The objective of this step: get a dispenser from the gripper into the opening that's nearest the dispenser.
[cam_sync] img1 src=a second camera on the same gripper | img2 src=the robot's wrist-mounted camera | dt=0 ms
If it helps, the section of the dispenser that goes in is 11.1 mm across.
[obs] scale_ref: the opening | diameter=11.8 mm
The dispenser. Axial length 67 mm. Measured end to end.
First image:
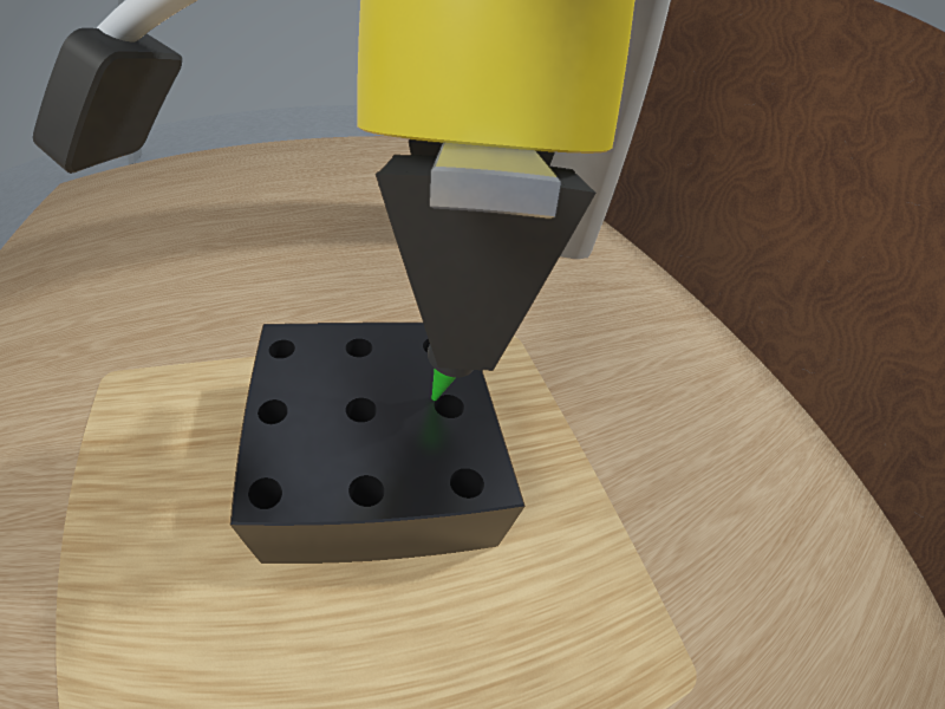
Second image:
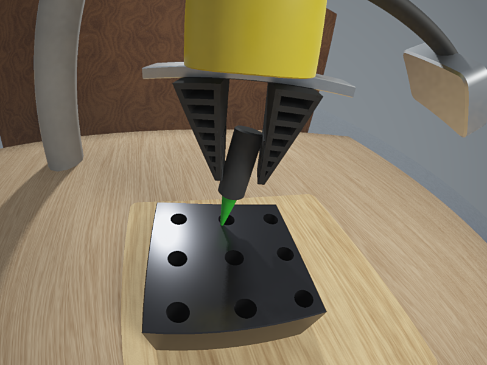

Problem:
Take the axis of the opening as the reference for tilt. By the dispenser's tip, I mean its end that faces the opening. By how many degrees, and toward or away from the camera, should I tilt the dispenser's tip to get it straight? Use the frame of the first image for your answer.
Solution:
6 degrees, toward the camera.
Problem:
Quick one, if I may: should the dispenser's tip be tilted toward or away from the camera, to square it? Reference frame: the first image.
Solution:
Toward
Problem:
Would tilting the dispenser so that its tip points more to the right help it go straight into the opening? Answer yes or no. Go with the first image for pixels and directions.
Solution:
yes
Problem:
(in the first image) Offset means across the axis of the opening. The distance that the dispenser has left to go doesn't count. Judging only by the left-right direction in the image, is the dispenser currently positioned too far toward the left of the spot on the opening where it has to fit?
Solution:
Yes
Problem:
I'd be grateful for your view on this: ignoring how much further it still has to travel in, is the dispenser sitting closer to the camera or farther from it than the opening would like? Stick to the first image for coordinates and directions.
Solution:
farther
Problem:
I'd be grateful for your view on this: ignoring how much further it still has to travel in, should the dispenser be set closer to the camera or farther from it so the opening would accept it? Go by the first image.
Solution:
closer
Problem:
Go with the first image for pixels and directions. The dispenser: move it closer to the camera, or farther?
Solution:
Closer
